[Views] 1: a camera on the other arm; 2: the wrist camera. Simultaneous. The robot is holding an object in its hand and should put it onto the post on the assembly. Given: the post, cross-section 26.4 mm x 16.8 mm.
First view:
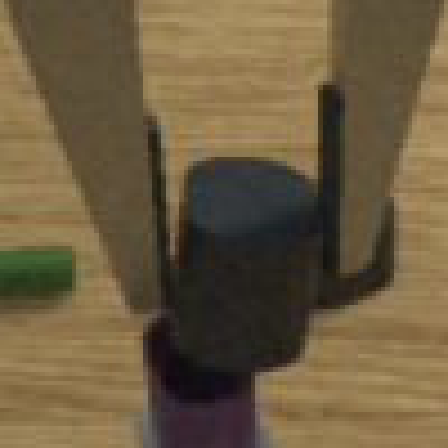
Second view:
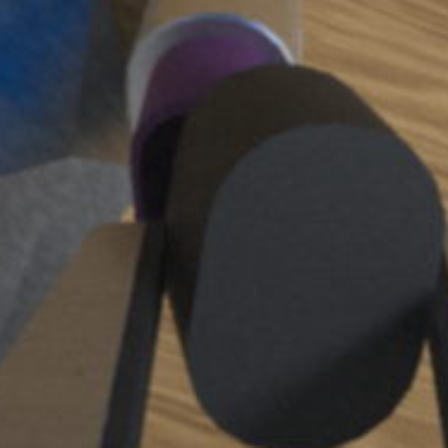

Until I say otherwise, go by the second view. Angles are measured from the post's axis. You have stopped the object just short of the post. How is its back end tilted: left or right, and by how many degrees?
Right, 11°
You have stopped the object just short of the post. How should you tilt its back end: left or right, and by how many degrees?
Left, 11°
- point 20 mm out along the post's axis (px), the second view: (191, 298)
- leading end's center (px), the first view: (236, 322)
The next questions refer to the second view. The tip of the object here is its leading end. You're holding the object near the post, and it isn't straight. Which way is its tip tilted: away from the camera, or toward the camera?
away
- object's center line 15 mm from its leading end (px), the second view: (297, 254)
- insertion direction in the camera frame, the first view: [-0.01, 0.80, 0.60]
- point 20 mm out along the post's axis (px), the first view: (189, 268)
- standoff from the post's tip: 4.0 mm
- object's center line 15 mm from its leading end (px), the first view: (246, 246)
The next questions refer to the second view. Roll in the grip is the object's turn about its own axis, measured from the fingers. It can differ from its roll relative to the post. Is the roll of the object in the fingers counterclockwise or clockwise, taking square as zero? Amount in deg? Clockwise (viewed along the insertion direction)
clockwise, 10°
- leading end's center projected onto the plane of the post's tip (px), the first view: (237, 339)
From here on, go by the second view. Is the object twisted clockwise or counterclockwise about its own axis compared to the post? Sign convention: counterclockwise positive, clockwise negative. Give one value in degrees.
-13
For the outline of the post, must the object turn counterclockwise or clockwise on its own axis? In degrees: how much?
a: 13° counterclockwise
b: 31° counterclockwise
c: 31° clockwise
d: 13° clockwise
a
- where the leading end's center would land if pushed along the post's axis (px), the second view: (270, 186)
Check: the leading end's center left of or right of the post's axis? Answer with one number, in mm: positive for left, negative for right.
-7.5
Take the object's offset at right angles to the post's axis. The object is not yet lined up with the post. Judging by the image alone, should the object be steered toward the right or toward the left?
Toward the left
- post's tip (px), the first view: (197, 355)
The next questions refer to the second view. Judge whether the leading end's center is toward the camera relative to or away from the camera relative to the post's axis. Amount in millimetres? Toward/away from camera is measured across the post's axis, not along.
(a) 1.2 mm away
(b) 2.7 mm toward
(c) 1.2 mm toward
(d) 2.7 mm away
b
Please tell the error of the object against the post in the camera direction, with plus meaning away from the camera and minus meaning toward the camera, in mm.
-2.7 mm
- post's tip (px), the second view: (205, 202)
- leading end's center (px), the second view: (269, 204)
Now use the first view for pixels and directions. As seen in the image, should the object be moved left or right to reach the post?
Left
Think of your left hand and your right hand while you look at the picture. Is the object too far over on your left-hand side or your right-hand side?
It's too far over on the right-hand side.
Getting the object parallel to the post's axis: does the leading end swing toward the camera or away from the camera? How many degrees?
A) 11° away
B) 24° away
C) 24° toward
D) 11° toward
A
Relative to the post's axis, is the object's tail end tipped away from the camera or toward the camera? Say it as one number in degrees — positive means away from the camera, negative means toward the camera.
11
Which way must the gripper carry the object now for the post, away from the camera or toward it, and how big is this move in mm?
Toward the camera, 3.4 mm.
